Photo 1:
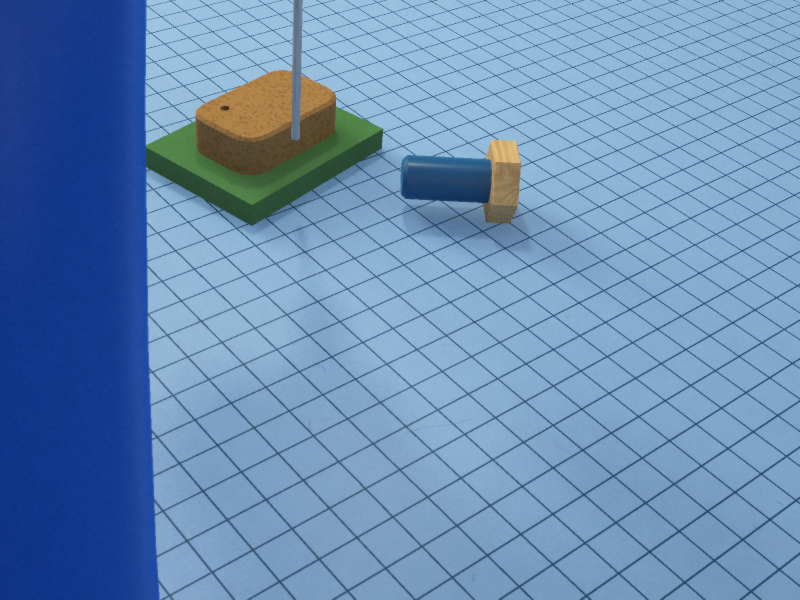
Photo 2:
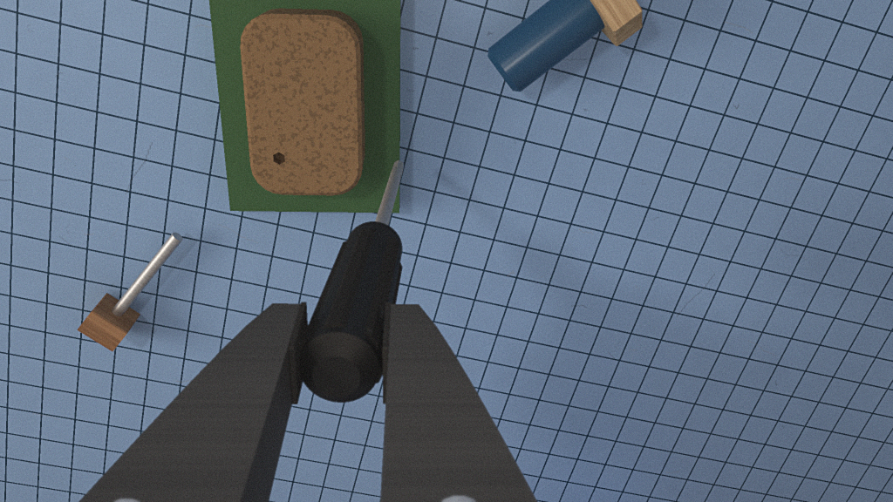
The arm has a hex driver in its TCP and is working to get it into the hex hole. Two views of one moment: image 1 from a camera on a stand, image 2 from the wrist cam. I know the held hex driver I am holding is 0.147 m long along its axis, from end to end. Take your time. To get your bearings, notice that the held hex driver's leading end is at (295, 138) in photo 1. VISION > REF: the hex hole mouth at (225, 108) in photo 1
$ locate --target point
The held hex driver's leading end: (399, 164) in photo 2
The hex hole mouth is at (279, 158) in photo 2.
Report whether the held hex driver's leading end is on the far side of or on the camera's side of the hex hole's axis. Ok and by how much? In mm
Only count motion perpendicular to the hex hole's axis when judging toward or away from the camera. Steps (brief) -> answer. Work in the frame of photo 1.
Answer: Photo 1: leading end at (295, 138), hex hole at (225, 108)
Photo 2: leading end at (399, 164), hex hole at (279, 158)
Let g be the gap along the axis, d the offset away from photo 1's camera, and s the offset to the right in photo 1
s ≈ 31.2 mm
In photo 1 it looks -13.0 mm out along the axis: 0.87 g + 0.5 d - 0.02 s = -13.0
In photo 2 it looks 37.7 mm across the axis (right is positive): -0.96 d + 0.27 s = 37.7
Solving: g = 3.3 mm, d = -30.5 mm
So: Camera's side, 30.5 mm

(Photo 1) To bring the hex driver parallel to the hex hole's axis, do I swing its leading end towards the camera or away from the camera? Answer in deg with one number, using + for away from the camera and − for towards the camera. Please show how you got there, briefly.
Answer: If it were straight, the hex driver would be seen about 59° from end-on
It's seen about 63° from end-on
Its tail end leans 63 - 59 = 4° away from the camera, so its leading end points towards the camera
So: 4

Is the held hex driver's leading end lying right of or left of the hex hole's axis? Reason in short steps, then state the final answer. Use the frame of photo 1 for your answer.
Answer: Leading end at (295, 138), hex hole at (225, 108)
Gap along the axis ≈ 3.0 mm
Pushed straight in, it lands at (295, 144)
Its miss has a component of 70.4 px right
Scale that way ≈ 2.26 px/mm
Offset = 70.4 / 2.26 = 31.2 mm
So: Right
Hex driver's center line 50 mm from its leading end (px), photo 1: (297, 29)
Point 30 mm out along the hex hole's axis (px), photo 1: (224, 47)
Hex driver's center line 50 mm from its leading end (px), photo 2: (386, 206)
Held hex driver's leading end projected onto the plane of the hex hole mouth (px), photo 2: (399, 162)
